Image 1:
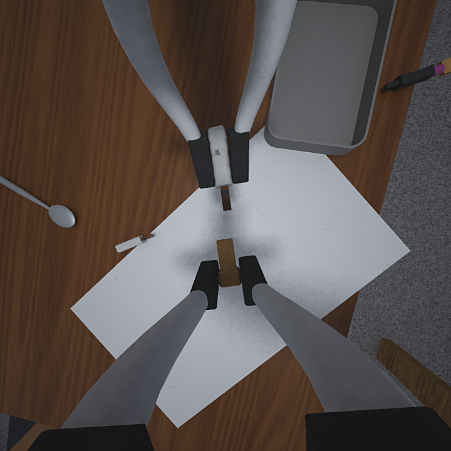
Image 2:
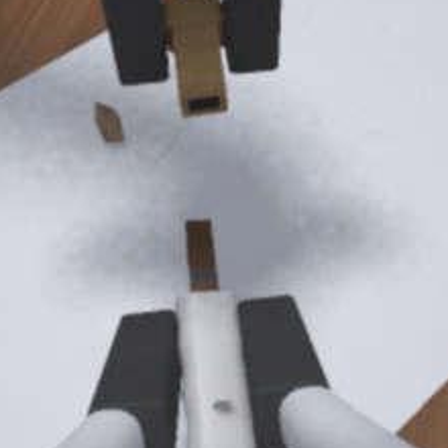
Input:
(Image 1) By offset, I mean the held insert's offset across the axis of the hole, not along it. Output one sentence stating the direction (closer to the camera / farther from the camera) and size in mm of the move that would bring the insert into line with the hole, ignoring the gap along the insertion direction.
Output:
Move it 14 mm closer to the camera.
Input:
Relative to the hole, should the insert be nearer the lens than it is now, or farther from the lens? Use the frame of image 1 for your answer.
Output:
Nearer
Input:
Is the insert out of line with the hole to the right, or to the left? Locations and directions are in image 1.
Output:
right
